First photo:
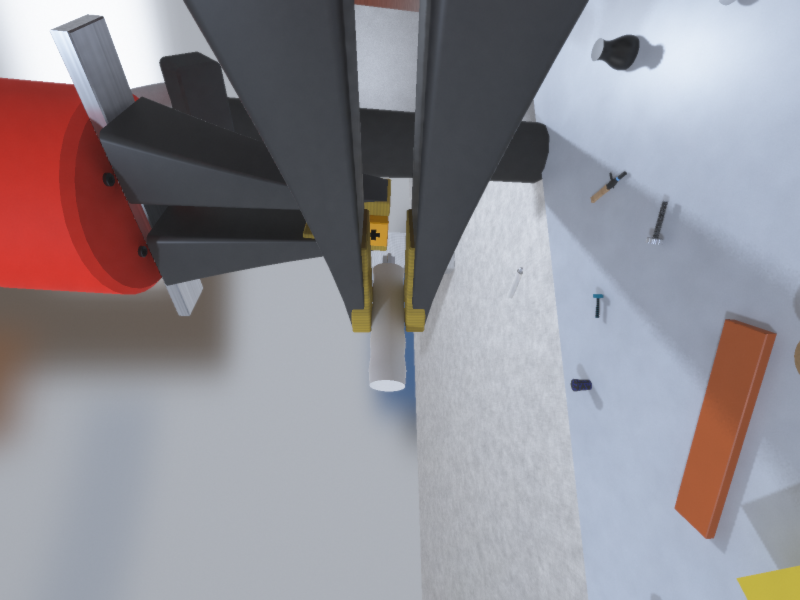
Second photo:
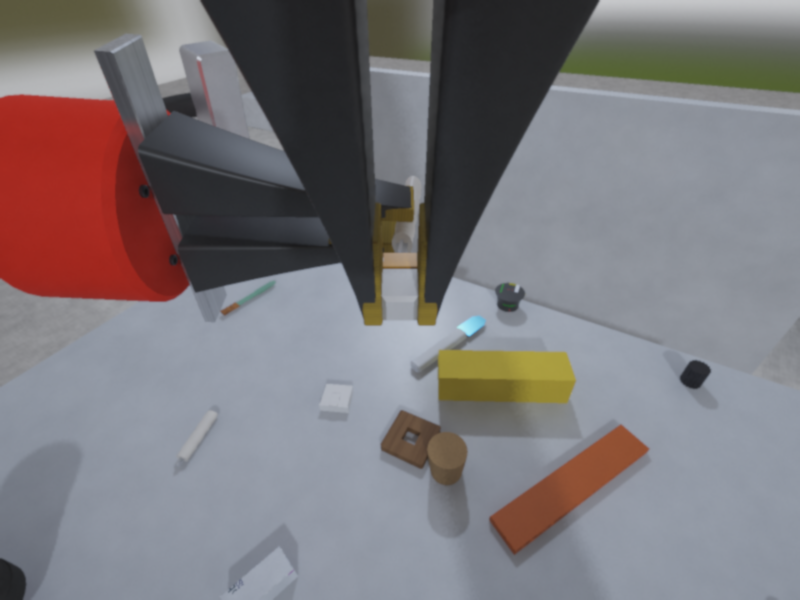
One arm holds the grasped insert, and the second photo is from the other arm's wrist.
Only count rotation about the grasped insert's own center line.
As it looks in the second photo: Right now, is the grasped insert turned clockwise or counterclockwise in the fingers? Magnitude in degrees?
counterclockwise, 8°
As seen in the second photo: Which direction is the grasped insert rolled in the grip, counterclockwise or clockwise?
counterclockwise
